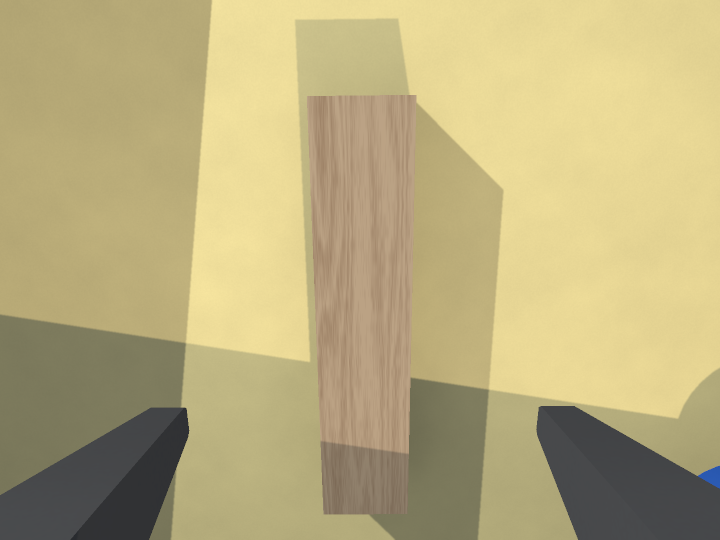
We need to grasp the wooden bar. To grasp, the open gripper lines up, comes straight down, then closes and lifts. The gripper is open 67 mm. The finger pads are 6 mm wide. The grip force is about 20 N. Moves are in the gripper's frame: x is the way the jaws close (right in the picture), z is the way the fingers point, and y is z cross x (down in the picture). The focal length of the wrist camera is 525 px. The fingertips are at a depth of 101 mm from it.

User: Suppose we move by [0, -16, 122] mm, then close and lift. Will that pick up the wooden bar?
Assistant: No.

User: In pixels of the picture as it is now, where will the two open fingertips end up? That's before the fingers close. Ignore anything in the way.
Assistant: [278, 211] and [444, 210]
